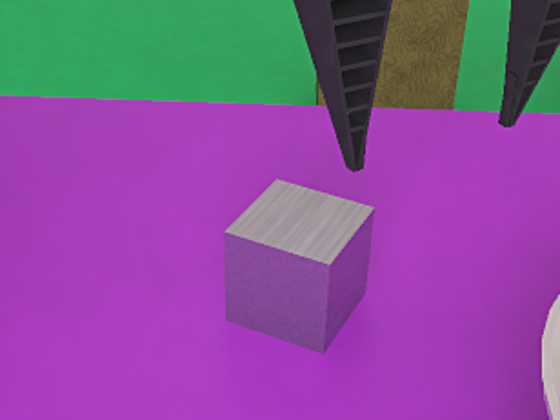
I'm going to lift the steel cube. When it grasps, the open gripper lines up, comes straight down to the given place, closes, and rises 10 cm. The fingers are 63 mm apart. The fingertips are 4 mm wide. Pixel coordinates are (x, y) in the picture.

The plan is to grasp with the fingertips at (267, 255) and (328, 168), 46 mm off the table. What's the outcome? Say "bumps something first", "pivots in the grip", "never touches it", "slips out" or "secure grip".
never touches it
